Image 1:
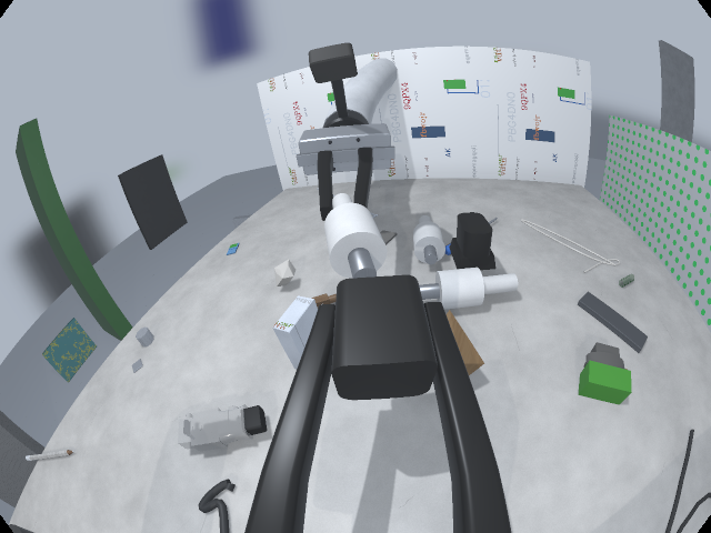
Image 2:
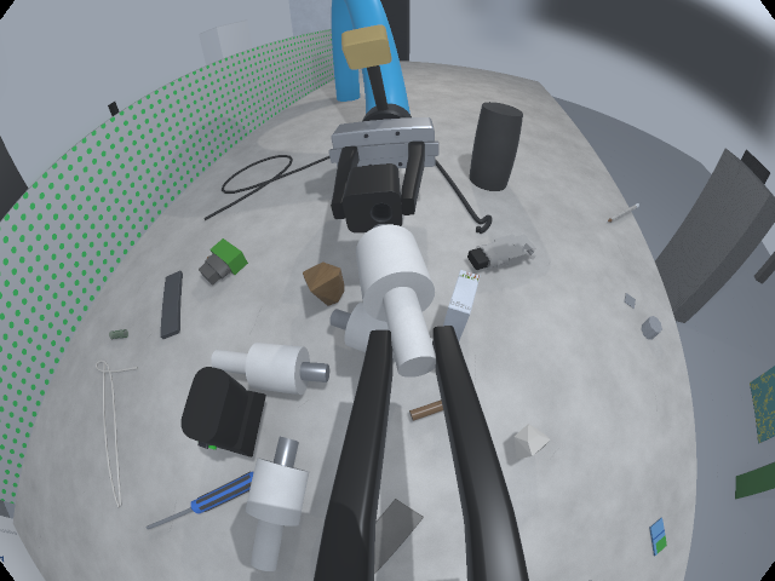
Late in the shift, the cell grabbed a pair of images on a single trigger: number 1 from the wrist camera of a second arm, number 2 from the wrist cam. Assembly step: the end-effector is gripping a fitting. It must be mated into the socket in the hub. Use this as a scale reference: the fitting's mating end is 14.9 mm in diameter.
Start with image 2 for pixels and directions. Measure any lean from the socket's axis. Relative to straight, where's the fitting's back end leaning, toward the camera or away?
It's leaning toward the camera.

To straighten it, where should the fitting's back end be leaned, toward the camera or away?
It should be leaned away from the camera.

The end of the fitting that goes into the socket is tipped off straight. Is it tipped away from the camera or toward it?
away

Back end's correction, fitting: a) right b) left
b

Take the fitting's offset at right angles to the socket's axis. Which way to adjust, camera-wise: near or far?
Near.

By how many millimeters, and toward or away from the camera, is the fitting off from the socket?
1.8 mm away from the camera.
